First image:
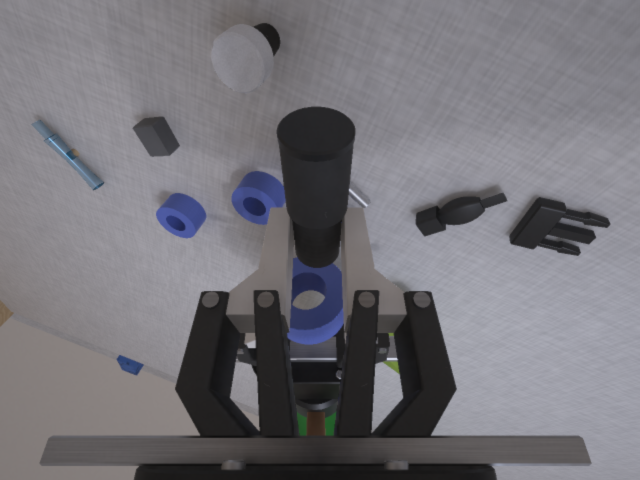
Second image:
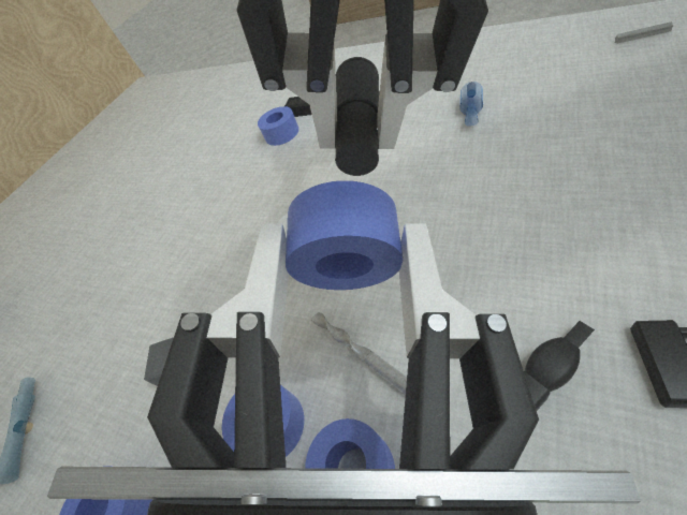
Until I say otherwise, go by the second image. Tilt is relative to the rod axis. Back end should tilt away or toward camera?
toward

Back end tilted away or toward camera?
away

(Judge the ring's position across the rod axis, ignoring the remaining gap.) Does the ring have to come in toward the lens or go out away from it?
out

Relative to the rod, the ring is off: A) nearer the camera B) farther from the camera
A

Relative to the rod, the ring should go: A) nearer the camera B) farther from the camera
B

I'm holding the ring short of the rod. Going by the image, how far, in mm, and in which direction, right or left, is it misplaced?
5.2 mm, left

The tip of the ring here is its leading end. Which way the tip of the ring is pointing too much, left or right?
It points too much to the left.

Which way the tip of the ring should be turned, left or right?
It should be turned to the right.
